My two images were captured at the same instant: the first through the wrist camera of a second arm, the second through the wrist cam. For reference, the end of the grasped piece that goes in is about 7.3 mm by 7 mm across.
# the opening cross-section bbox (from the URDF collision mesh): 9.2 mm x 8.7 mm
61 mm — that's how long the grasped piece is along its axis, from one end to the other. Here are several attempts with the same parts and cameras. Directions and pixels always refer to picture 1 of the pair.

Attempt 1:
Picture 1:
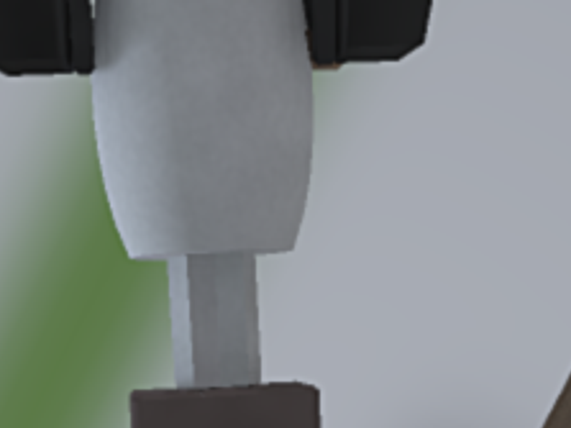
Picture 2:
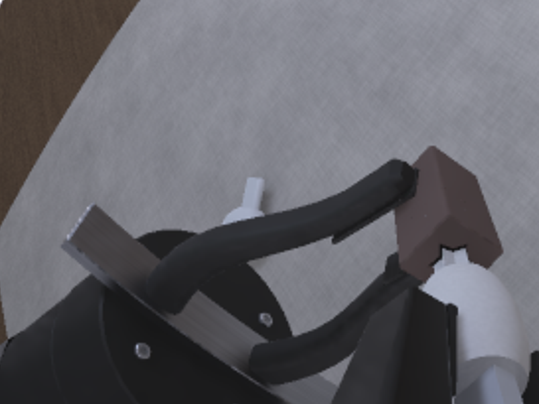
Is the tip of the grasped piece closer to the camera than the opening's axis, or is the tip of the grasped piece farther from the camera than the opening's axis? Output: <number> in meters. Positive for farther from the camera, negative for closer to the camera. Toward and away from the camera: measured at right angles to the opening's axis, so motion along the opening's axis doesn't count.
0.0000
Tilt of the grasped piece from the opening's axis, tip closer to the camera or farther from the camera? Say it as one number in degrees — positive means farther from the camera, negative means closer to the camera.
0.0
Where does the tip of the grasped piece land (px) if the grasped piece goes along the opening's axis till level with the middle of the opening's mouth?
(219, 387)

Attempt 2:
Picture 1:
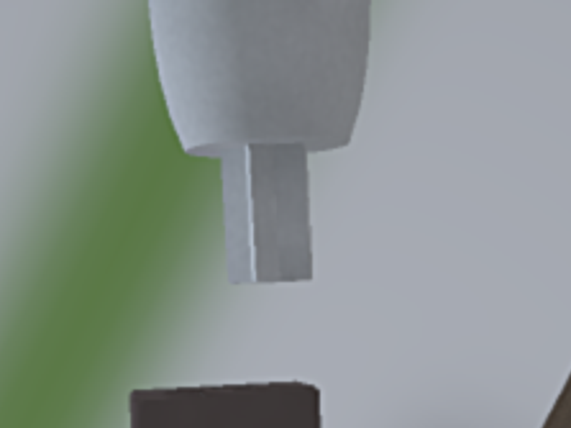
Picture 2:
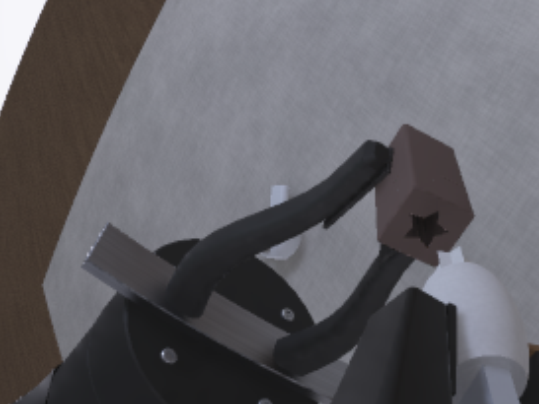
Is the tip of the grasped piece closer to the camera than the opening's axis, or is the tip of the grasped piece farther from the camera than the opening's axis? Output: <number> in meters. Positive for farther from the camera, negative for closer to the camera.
0.0005
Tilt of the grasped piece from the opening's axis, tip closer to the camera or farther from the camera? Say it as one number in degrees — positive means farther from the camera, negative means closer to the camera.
0.0
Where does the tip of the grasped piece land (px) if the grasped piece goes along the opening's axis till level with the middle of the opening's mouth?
(279, 384)
